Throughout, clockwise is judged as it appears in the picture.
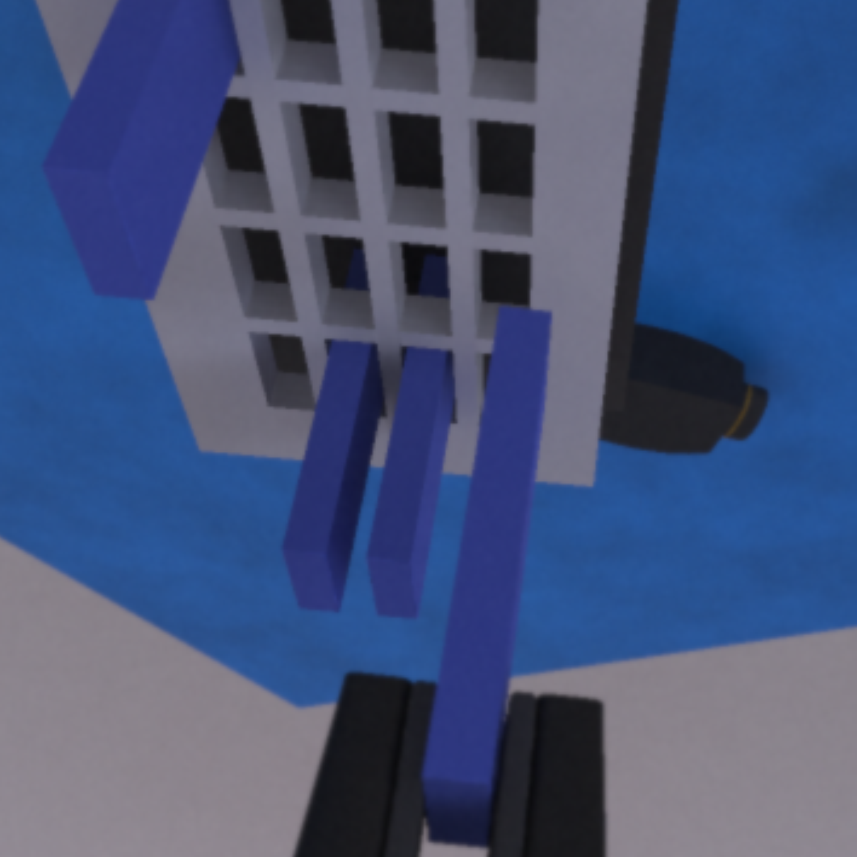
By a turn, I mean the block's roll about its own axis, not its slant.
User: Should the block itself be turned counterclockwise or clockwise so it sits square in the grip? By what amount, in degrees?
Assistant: Clockwise, 3°
